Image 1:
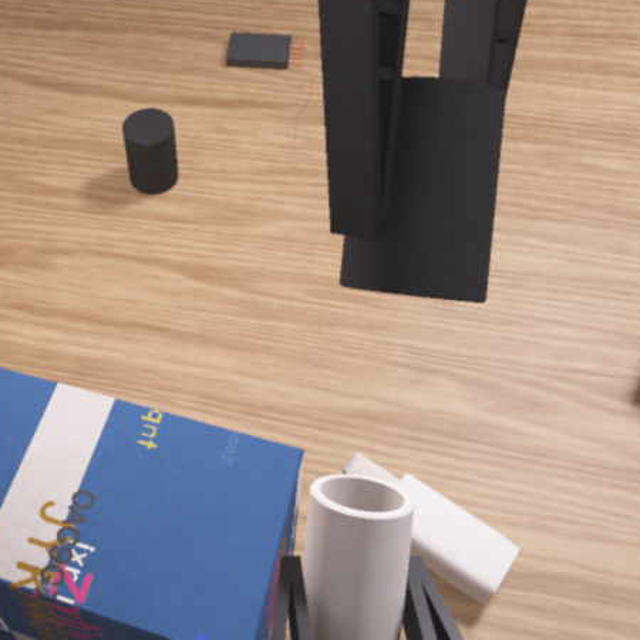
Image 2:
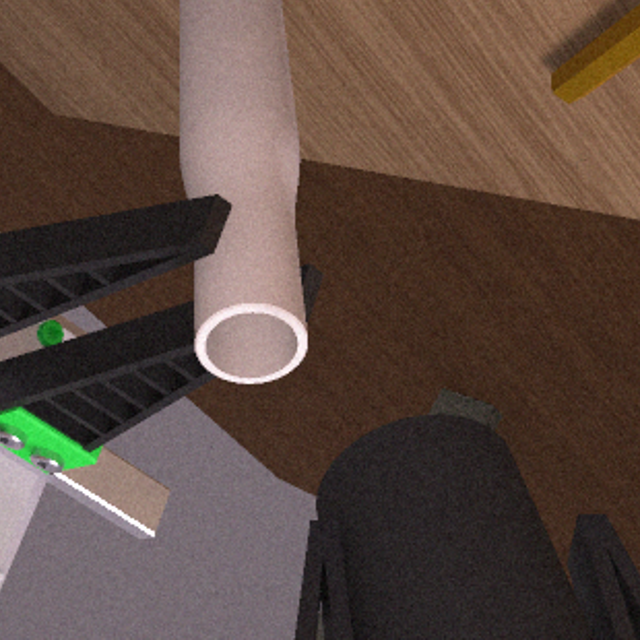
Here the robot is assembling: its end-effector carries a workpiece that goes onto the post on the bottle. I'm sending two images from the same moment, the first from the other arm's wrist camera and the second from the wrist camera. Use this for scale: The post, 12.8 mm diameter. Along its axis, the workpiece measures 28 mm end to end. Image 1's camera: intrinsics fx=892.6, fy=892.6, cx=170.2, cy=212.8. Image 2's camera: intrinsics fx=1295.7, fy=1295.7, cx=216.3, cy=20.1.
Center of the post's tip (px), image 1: (361, 494)
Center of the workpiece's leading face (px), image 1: (410, 294)
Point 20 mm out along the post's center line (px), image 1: (377, 337)
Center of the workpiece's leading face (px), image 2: (415, 488)
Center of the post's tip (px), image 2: (251, 345)
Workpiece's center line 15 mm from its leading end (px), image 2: (463, 624)
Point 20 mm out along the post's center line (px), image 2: (260, 495)
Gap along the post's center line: 23.3 mm
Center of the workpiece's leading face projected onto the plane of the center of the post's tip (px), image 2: (383, 311)
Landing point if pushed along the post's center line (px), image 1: (394, 457)
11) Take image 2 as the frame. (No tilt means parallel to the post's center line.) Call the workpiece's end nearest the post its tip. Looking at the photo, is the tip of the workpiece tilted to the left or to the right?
To the left.
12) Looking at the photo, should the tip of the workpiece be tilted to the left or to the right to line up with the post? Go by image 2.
To the right.
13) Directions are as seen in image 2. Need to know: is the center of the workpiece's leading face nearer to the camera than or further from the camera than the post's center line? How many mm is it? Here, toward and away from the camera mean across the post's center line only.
Nearer, 3.1 mm
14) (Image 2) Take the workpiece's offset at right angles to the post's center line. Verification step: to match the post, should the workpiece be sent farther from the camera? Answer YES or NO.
YES
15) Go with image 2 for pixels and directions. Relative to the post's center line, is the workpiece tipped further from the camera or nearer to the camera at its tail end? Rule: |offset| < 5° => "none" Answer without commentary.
none
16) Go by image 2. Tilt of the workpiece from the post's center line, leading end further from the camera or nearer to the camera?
Further
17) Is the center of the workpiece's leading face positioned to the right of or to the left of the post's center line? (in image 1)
Right
